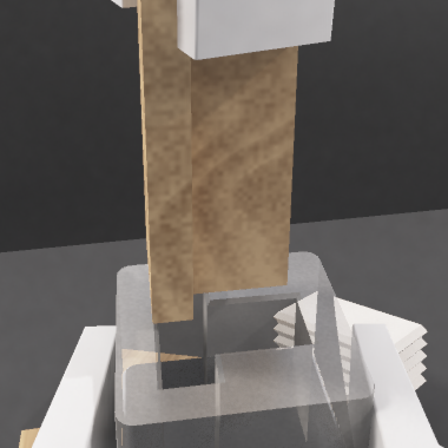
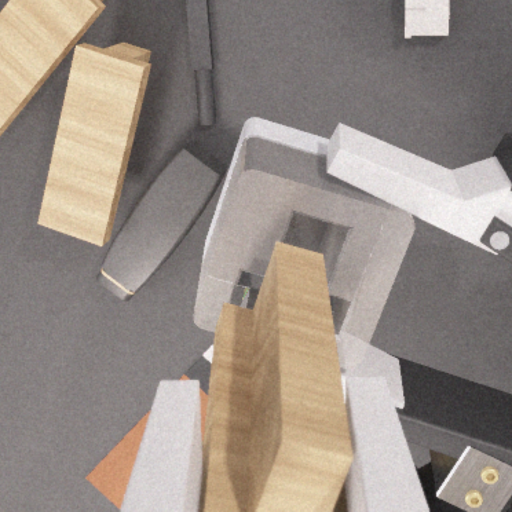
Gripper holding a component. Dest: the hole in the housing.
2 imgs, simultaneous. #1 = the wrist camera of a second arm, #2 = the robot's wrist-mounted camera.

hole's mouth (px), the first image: [232, 323]
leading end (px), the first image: [216, 273]
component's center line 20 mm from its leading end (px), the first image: [216, 179]
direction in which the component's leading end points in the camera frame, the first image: [-0.02, 0.93, 0.36]
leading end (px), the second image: [283, 295]
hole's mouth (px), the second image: [302, 272]
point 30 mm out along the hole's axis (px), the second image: [308, 342]
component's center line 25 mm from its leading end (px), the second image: [285, 357]
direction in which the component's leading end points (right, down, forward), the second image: [-0.03, -0.27, 0.96]
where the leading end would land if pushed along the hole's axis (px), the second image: [282, 277]
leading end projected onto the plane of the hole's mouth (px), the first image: [216, 310]
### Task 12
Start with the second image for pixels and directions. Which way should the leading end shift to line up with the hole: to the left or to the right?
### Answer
right
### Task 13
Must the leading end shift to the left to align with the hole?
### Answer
no
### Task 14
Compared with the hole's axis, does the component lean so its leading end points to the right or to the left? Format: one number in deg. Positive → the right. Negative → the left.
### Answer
0
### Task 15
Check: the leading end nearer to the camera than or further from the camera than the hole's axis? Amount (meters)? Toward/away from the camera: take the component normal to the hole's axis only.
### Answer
0.0009 m further
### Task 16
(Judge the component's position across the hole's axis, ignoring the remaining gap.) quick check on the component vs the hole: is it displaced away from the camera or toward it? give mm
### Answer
away from the camera, 0.9 mm
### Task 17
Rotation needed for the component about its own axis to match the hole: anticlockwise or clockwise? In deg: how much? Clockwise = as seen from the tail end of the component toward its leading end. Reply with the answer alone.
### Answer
1° clockwise
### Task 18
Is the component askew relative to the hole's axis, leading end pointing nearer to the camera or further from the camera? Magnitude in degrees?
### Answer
0°
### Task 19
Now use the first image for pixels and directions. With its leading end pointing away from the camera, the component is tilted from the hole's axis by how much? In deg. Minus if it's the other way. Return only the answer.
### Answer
0
